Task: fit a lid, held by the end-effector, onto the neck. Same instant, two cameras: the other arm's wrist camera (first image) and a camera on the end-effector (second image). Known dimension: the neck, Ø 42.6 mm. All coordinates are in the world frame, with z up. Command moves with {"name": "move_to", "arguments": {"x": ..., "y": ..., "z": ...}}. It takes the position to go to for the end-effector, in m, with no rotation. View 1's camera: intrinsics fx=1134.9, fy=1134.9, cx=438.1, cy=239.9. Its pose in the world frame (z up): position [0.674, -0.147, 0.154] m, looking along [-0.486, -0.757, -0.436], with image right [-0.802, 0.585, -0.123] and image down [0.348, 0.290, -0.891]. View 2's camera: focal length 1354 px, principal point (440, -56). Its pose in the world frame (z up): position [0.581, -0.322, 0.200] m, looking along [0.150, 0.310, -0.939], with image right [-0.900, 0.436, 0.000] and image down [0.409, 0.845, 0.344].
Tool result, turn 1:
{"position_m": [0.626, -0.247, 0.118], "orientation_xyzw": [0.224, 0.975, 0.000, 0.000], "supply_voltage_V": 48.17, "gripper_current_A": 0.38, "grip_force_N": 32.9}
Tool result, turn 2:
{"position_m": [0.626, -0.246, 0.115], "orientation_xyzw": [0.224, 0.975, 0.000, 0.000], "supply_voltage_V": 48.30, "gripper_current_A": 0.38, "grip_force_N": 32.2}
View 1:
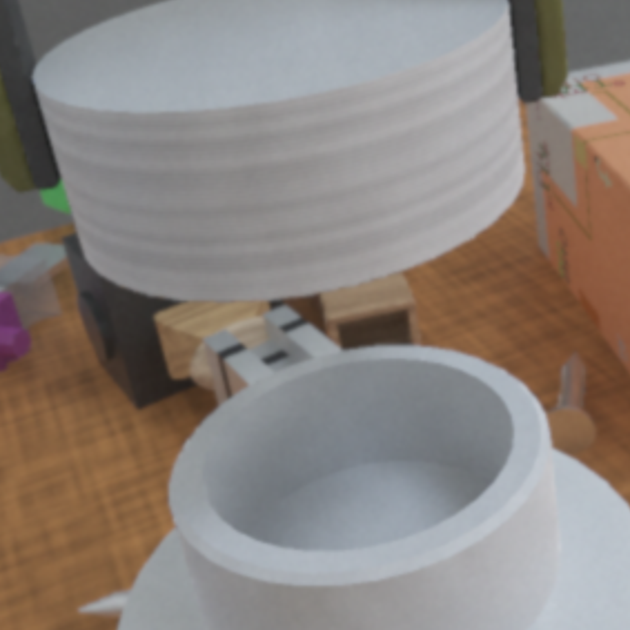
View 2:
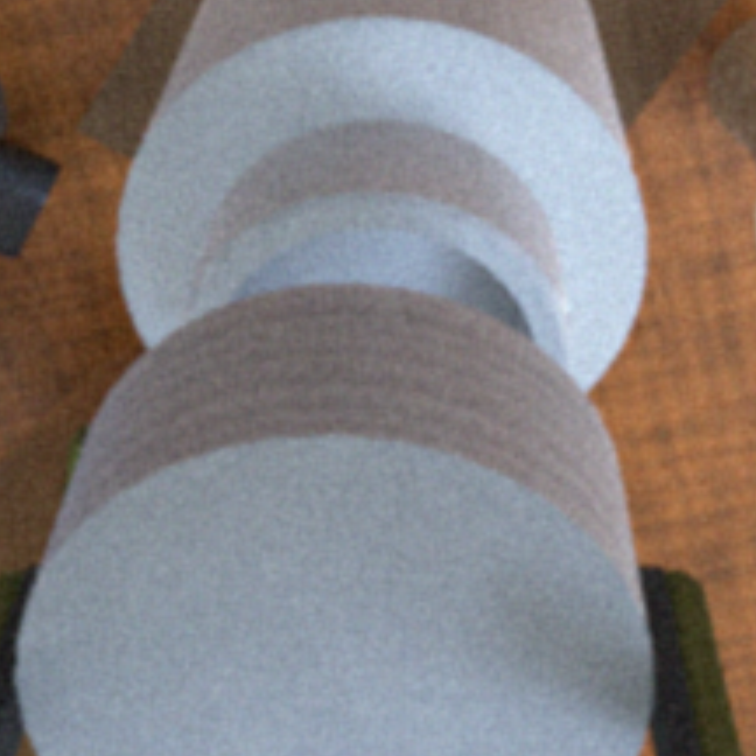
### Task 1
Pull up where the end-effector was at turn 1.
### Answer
[0.626, -0.247, 0.118]
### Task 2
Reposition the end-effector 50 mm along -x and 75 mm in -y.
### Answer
{"name": "move_to", "arguments": {"x": 0.576, "y": -0.321, "z": 0.115}}
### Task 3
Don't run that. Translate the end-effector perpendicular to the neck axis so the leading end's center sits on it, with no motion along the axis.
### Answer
{"name": "move_to", "arguments": {"x": 0.628, "y": -0.240, "z": 0.115}}
